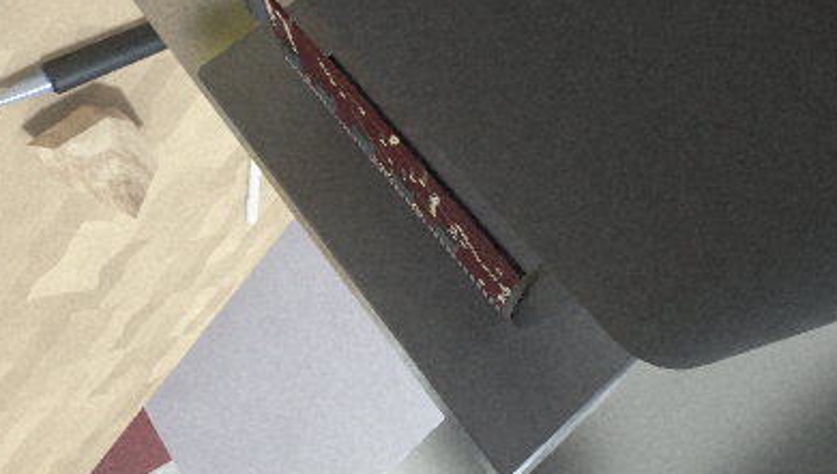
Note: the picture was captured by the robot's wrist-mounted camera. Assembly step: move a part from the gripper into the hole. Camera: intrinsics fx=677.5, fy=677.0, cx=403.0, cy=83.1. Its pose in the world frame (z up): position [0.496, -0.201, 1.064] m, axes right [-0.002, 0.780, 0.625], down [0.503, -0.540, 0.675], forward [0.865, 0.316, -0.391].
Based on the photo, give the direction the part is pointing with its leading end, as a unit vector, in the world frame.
[1.00, 0.07, -0.01]

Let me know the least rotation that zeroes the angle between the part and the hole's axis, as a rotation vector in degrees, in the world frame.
[0, -1, 3]

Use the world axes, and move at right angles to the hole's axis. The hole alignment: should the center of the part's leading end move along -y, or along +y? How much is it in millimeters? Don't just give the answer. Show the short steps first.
Move right ≈ 9.8 mm, along [-0.12, 0.91, 0.40]
Move farther from the camera ≈ -0.8 mm, along [-0.05, 0.40, -0.92]
y: 9.8 × 0.91 + -0.8 × 0.4 = 8.6 mm
Final answer: +y, 8.6 mm

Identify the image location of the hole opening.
[428, 168]

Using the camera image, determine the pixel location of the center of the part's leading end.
[386, 172]

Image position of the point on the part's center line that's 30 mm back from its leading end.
[375, 120]

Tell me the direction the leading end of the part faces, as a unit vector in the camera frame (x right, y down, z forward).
[0.05, 0.45, 0.89]

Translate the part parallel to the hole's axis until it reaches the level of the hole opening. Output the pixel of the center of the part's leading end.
[387, 176]
